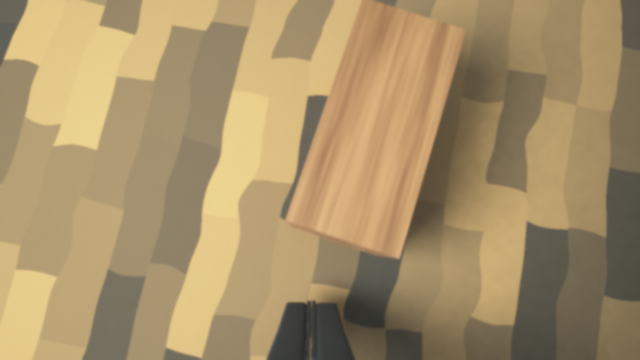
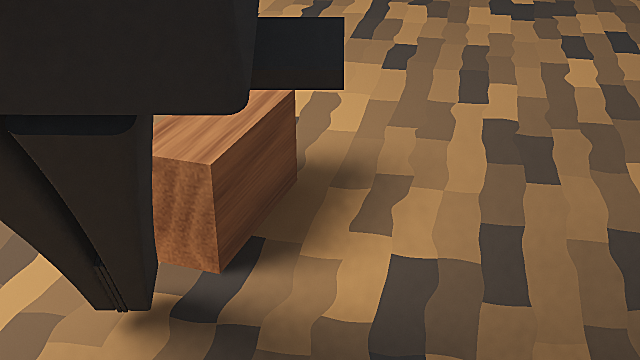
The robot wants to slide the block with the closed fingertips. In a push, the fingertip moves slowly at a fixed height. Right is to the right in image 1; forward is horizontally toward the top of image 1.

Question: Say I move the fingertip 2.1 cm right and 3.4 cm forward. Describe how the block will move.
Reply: It slides, and turns counterclockwise by about 15° (seen from above).

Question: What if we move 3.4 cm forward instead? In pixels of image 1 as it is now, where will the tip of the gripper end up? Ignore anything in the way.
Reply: (311, 214)
